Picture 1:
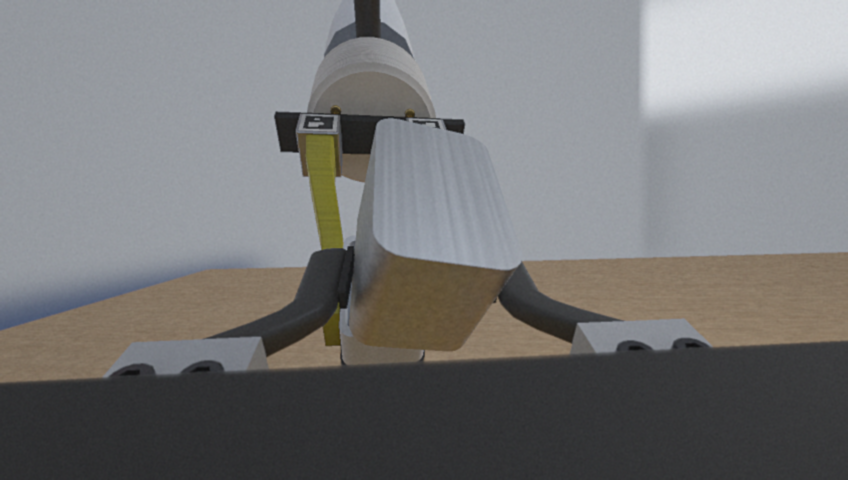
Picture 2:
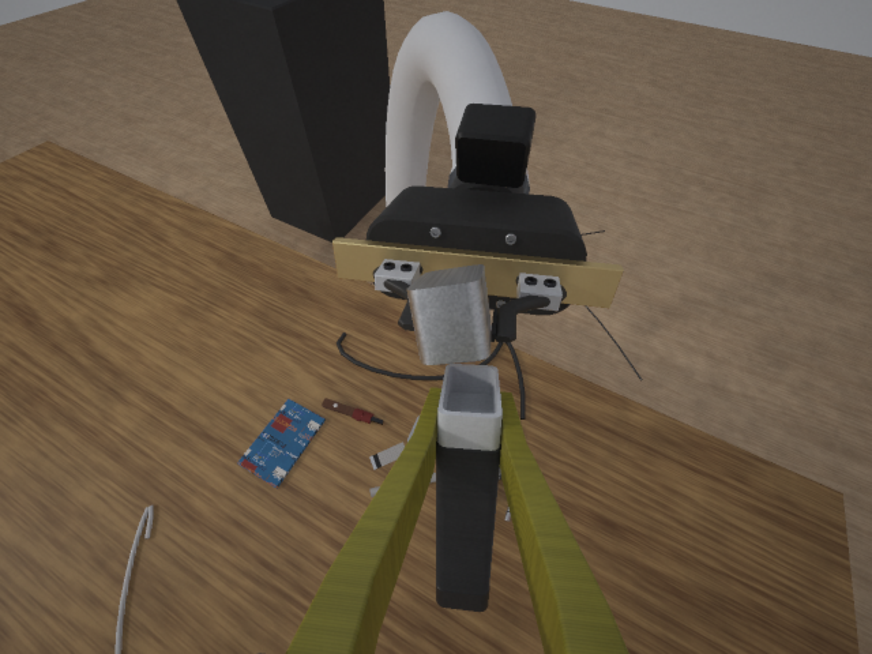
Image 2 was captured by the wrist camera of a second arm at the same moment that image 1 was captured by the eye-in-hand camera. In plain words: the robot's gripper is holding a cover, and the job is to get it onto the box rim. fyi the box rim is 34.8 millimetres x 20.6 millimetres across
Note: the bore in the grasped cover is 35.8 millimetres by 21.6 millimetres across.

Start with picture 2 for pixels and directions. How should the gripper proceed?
Tilt the cover's rear end 10 degrees right and 5 degrees towards the camera, pivoting on its leading end. Roll it 2 degrees counterclockwise, as seen from its rear end. Move the cover 5 mm right and 10 mm towards the camera. Then slide it straight on.

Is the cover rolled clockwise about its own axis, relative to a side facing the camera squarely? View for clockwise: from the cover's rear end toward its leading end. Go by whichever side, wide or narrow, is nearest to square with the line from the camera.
Yes
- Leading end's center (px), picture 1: (407, 271)
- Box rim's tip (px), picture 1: (382, 278)
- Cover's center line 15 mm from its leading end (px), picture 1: (425, 223)
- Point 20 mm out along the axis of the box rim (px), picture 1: (383, 218)
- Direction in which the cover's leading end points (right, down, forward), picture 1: [-0.28, 0.68, 0.68]
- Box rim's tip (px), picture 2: (470, 387)
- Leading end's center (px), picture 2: (459, 343)
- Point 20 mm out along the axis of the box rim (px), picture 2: (473, 336)
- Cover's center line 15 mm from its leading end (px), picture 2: (453, 304)
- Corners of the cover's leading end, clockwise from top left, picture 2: (436, 330), (492, 324), (490, 360), (418, 366)
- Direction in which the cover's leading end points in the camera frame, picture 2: [0.16, 0.95, 0.28]
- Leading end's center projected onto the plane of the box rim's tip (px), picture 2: (458, 373)
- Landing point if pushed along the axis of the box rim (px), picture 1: (404, 307)

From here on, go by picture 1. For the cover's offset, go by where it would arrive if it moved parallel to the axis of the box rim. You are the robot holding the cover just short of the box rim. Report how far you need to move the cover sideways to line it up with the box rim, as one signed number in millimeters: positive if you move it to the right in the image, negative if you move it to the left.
-6 mm

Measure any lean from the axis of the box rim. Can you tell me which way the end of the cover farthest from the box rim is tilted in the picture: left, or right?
Right

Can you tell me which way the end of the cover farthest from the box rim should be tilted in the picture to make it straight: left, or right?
Left
